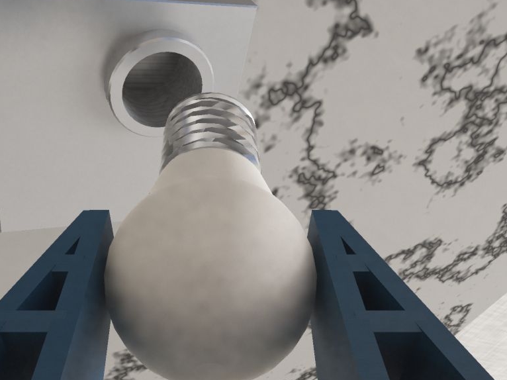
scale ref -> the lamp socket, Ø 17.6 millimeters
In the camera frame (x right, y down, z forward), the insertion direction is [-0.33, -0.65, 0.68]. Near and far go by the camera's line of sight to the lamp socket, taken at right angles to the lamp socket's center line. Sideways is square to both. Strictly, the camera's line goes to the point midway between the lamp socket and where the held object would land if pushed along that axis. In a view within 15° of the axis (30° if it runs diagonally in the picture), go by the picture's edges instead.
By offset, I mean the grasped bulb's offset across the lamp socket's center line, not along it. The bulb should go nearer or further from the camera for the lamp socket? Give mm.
Further, 1.5 mm.

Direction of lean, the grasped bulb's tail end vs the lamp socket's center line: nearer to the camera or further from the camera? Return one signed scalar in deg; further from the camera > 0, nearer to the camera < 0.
-8.1

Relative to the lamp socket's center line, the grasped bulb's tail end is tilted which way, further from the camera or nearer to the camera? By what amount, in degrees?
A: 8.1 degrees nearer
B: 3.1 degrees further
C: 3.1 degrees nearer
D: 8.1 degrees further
A

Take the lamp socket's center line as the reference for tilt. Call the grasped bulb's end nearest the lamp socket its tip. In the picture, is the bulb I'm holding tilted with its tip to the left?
No

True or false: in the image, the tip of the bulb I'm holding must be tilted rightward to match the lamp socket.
False

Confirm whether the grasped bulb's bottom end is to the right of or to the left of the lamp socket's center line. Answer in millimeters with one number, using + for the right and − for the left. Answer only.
4.1

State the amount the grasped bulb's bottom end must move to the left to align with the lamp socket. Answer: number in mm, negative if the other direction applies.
4.1

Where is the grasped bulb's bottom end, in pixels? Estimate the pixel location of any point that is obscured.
[210, 131]

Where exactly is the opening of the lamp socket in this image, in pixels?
[163, 91]

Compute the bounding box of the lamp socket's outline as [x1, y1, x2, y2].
[122, 51, 202, 127]

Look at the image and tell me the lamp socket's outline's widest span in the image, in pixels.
83

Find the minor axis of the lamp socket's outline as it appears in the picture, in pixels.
72

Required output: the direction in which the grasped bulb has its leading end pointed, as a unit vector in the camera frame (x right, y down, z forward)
[0.00, -0.69, 0.72]

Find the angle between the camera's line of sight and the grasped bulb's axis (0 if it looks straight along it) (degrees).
33.9

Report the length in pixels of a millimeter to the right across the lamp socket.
4.7

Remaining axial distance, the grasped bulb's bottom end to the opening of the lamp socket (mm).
21.6 mm

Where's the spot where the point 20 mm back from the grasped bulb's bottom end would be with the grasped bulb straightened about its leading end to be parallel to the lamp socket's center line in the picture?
[252, 199]

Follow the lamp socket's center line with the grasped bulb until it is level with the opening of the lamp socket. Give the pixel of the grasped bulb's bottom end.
[176, 75]
